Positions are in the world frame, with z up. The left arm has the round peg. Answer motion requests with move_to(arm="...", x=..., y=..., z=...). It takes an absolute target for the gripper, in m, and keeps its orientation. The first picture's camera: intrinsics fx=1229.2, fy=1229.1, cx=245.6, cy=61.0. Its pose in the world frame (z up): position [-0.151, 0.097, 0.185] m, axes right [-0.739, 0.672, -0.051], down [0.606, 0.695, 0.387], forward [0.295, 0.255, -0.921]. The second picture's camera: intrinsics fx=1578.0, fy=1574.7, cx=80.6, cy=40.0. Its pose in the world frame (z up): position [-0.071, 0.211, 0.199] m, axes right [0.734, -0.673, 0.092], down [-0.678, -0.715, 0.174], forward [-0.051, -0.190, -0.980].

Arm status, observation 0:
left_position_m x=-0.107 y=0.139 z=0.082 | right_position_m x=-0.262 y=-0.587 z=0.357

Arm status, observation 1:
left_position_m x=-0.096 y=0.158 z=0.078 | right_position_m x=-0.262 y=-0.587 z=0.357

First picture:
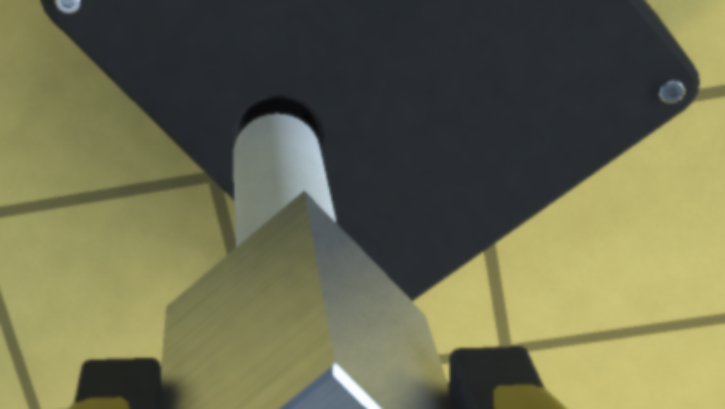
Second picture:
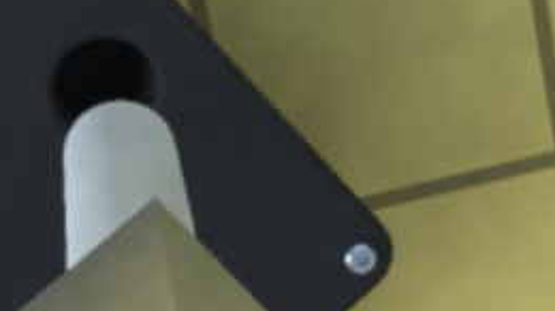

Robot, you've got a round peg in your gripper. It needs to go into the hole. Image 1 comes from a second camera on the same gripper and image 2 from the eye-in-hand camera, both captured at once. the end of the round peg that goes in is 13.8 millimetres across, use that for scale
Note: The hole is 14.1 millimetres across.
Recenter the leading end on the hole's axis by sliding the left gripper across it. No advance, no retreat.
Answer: move_to(arm="left", x=-0.093, y=0.161, z=0.078)
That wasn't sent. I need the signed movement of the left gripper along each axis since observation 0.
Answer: x=0.011 y=0.019 z=-0.004
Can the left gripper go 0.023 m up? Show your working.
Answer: Now at x=-0.096 y=0.158 z=0.078
Move by x=0.000 y=0.000 z=0.023
x: -0.096 + 0.000 = -0.096
y: 0.158 + 0.000 = 0.158
z: 0.078 + 0.023 = 0.101
Final answer: move_to(arm="left", x=-0.096, y=0.158, z=0.101)
